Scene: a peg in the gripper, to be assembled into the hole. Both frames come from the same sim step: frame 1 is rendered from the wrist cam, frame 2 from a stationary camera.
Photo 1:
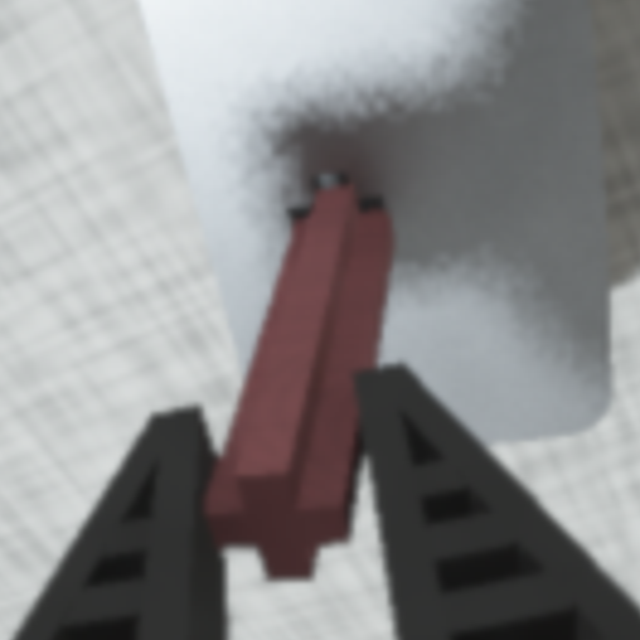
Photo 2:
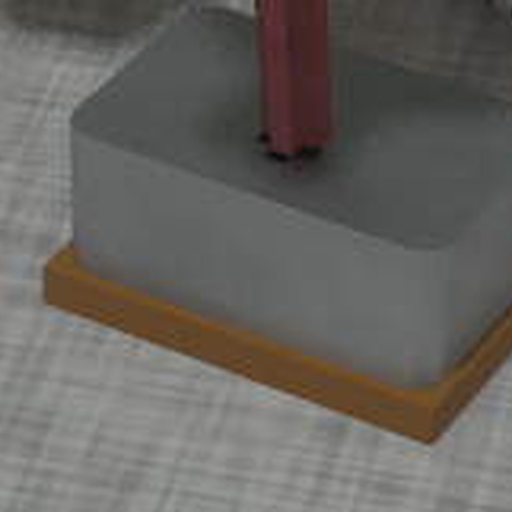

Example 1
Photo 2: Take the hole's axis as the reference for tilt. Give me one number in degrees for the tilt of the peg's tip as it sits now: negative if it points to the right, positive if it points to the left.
-4°

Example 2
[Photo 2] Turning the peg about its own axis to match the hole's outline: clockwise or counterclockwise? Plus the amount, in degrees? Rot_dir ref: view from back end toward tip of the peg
Clockwise, 1°

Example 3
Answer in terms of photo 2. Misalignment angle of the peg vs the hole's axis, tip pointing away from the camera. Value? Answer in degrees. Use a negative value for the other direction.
+2

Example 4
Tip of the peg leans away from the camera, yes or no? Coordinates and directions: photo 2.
Yes

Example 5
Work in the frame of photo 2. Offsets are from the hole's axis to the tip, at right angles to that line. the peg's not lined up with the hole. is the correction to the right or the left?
to the left

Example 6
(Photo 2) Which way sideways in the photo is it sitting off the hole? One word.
right
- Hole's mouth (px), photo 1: (337, 217)
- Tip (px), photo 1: (345, 230)
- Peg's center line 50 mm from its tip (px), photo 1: (278, 519)
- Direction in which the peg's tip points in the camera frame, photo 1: [0.20, -0.55, 0.81]
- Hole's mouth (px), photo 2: (289, 144)
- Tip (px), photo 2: (297, 134)
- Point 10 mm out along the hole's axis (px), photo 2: (291, 93)
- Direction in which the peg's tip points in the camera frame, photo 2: [0.05, 0.67, 0.74]
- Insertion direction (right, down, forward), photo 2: [-0.03, 0.70, 0.72]
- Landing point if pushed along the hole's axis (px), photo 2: (297, 143)
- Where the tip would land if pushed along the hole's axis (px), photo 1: (345, 223)
